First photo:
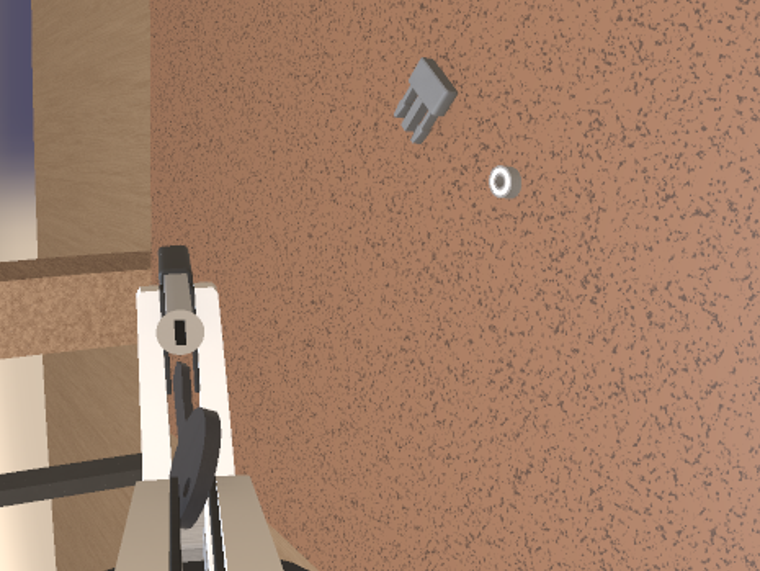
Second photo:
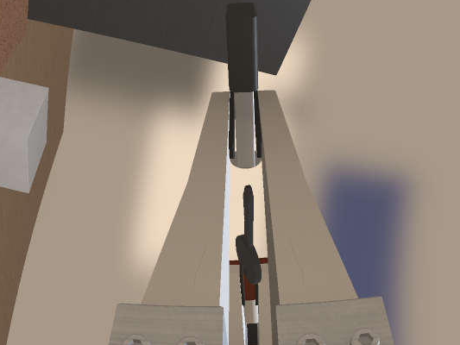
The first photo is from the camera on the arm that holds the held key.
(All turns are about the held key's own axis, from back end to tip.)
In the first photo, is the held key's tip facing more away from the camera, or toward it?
away
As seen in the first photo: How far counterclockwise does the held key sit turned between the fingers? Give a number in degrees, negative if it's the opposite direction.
-22
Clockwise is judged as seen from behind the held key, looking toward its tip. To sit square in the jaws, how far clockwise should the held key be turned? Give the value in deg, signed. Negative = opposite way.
-22
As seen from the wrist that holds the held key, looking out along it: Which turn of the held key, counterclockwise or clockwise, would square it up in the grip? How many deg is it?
22° counterclockwise
